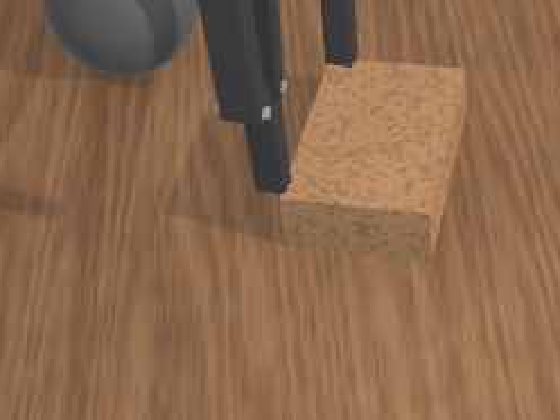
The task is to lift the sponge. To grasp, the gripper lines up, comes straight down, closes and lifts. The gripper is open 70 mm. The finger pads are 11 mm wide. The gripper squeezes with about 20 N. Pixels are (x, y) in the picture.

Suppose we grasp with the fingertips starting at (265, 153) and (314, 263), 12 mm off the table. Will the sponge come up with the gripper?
No.
